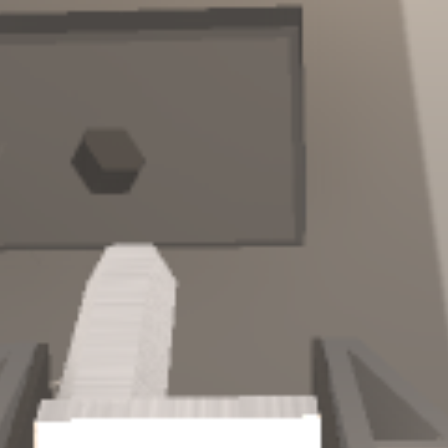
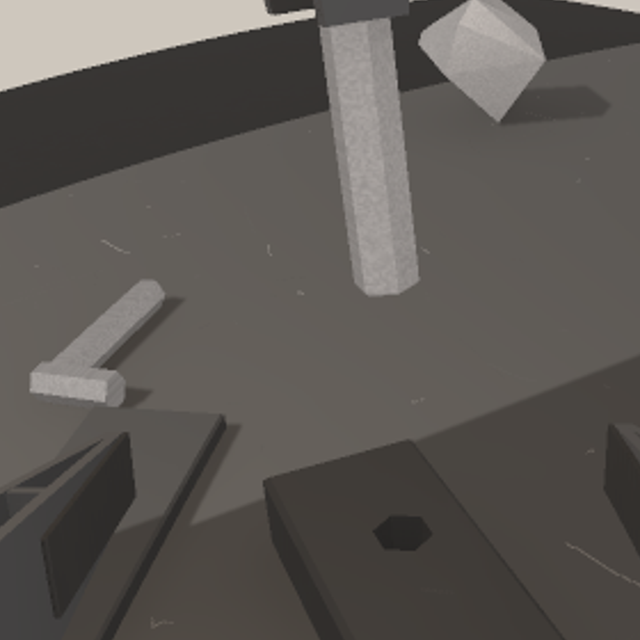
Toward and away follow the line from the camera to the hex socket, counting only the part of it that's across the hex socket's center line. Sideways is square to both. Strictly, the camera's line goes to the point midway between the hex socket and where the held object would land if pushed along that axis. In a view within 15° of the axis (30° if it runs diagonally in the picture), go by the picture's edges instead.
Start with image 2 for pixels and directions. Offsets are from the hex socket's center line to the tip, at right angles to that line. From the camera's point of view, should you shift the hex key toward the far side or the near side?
The near side
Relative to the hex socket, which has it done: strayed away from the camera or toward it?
away
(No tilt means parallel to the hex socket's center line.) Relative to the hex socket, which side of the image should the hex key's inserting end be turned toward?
Left
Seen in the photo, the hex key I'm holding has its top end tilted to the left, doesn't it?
Yes
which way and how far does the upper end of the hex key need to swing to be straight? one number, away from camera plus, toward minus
-3°
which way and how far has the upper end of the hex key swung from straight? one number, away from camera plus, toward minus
+3°
